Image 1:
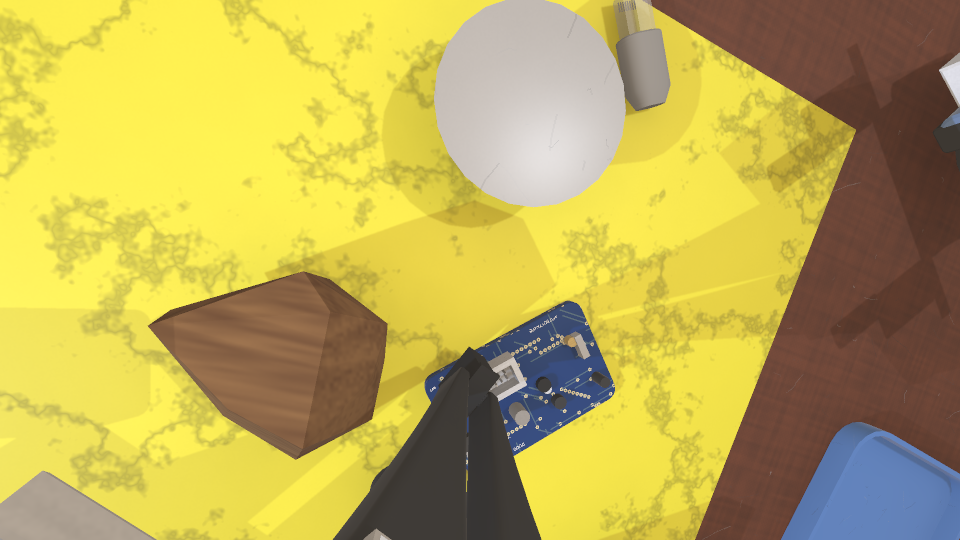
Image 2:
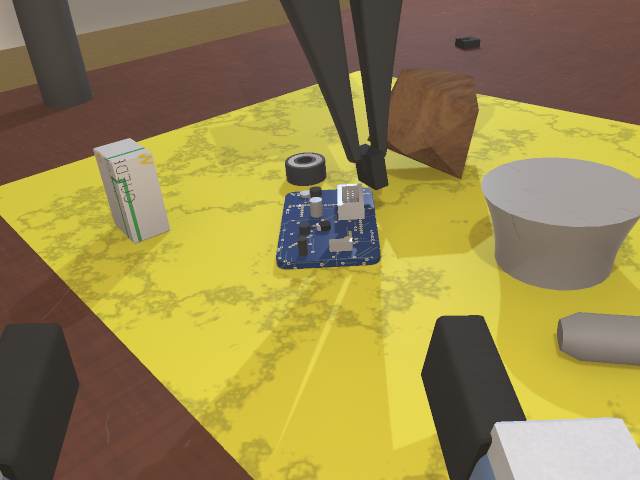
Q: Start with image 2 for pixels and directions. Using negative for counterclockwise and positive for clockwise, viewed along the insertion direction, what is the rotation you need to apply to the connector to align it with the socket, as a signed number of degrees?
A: +26°
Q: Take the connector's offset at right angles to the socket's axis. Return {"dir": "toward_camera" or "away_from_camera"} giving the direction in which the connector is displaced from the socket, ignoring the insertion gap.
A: {"dir": "away_from_camera"}
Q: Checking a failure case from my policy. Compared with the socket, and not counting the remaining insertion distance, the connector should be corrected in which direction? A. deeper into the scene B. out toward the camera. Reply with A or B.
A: B
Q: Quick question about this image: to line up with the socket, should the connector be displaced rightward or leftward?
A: It should be displaced leftward.
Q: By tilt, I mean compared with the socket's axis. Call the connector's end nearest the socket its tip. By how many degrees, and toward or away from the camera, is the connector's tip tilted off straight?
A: 2 degrees, toward the camera.
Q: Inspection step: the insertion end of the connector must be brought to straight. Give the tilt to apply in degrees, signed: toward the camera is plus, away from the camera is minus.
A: -2°
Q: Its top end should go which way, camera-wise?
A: Toward the camera.
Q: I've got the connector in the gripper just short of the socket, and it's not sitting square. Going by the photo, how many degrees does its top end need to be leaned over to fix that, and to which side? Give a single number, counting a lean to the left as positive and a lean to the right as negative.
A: -7°
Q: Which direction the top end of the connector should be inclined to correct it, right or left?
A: It should be inclined to the right.
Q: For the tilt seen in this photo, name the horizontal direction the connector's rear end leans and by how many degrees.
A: Left, 7°
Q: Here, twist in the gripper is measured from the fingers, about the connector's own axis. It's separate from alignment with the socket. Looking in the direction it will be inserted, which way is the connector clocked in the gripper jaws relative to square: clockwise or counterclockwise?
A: Counterclockwise
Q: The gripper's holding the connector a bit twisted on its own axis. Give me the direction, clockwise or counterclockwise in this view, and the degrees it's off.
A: Counterclockwise, 6°
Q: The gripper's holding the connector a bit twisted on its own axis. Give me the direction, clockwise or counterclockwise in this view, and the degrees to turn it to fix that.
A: Clockwise, 6°
